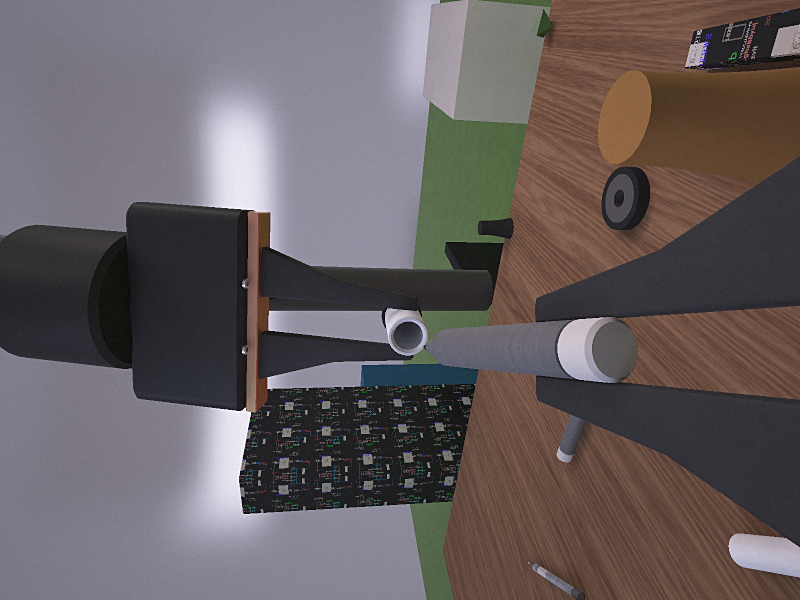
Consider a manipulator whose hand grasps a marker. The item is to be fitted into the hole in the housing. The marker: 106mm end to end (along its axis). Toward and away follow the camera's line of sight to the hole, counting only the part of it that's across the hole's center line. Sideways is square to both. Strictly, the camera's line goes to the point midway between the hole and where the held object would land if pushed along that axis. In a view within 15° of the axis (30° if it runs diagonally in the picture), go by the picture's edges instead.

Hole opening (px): (408,336)
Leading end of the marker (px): (424,347)
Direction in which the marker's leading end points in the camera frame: [-0.31, 0.08, 0.95]
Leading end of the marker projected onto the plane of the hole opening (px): (416,328)

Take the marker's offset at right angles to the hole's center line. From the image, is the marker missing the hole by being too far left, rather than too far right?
No

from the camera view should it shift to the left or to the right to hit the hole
to the left

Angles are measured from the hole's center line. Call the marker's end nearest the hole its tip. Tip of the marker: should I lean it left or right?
Right.

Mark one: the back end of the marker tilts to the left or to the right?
right

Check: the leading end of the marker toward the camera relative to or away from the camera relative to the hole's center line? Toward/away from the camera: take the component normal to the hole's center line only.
Toward

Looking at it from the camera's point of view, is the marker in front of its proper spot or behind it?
front

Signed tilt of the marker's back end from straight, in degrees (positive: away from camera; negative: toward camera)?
-11°

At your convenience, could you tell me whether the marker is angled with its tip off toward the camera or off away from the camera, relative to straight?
Away
